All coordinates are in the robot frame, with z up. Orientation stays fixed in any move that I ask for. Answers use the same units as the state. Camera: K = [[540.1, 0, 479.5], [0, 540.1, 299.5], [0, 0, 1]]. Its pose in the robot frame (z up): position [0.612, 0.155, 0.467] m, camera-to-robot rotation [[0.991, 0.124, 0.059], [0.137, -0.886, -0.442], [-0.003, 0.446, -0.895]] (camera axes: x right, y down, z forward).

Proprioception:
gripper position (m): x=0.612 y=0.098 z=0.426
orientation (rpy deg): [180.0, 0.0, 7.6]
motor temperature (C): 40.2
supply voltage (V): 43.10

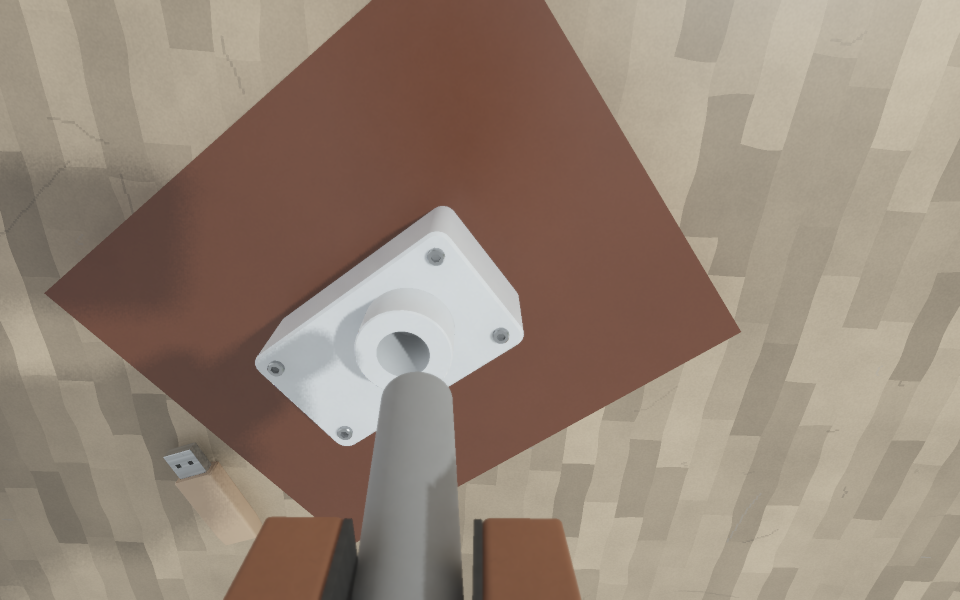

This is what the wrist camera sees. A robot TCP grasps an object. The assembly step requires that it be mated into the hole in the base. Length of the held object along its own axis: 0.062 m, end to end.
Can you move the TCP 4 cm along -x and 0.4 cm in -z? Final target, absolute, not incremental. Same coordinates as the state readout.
x=0.572 y=0.098 z=0.422

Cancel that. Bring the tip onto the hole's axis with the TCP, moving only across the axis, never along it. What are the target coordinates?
x=0.606 y=0.083 z=0.426
